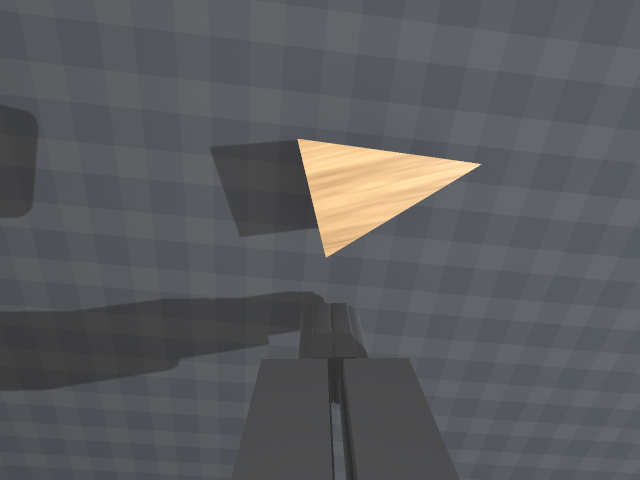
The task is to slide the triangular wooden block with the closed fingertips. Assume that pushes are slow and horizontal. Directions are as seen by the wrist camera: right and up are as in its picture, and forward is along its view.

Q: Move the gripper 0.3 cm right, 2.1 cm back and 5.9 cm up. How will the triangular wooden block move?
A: It slides, and turns clockwise by about 40° (seen from above).
